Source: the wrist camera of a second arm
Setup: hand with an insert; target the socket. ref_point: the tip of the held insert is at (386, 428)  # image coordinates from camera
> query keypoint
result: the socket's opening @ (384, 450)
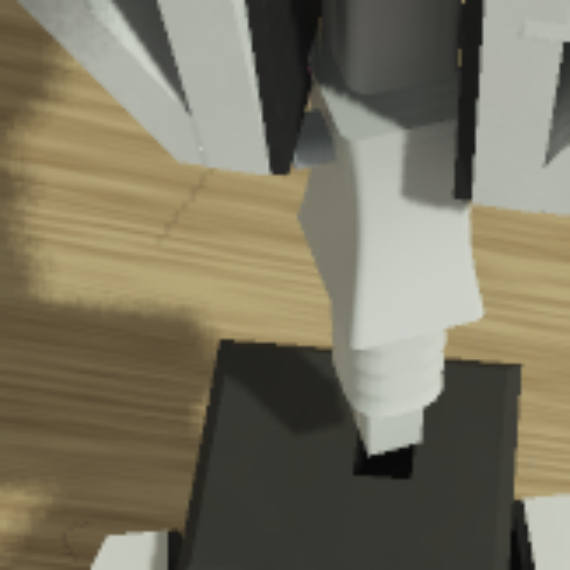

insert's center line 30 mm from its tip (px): (389, 122)
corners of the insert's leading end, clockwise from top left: (352, 414), (403, 400), (421, 443), (368, 457)
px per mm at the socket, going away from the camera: 11.4
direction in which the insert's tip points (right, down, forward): [-0.02, 0.56, 0.83]
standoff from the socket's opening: 6 mm
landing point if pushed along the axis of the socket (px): (387, 464)
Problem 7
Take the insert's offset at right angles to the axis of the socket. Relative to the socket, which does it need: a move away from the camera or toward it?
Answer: away
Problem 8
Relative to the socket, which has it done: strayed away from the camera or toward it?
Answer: toward
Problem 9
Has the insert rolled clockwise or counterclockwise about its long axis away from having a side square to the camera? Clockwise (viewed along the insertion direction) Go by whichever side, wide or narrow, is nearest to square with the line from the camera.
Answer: counterclockwise
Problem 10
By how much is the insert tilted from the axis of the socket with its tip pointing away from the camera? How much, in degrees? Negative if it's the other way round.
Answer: -8
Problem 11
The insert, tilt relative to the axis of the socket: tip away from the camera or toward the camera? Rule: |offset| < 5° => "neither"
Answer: toward
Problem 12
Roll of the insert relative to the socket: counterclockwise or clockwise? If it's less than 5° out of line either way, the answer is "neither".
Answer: counterclockwise
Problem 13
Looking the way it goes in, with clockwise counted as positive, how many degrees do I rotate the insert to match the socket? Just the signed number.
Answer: +24
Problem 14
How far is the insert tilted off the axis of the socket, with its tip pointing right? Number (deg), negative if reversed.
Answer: -1
